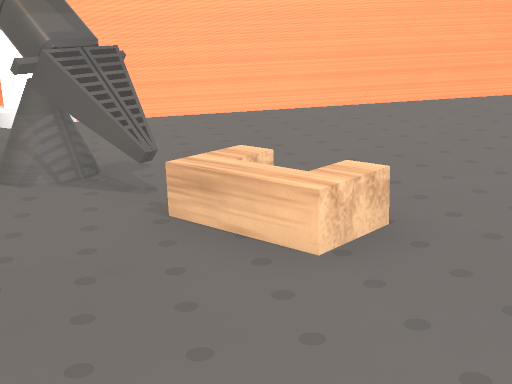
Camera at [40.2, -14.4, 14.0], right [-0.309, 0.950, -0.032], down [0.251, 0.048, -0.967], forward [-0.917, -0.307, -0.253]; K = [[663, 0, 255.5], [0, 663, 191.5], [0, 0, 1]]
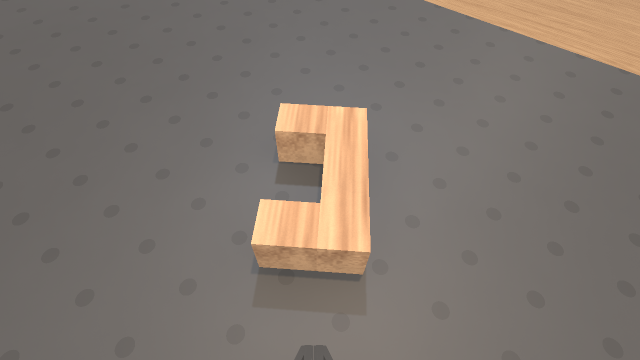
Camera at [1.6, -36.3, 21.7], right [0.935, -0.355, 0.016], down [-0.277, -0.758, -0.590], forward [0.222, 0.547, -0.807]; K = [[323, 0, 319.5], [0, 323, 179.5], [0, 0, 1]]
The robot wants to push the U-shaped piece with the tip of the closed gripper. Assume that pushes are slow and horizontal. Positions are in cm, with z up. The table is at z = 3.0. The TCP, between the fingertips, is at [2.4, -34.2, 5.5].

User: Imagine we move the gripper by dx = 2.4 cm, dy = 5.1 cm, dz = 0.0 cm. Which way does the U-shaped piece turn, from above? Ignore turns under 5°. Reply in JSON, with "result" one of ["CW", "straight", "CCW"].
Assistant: {"result": "straight"}

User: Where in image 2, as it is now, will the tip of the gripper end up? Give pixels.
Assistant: [321, 239]

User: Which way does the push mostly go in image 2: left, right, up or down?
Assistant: up

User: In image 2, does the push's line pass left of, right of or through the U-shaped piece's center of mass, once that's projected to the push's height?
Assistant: Through it
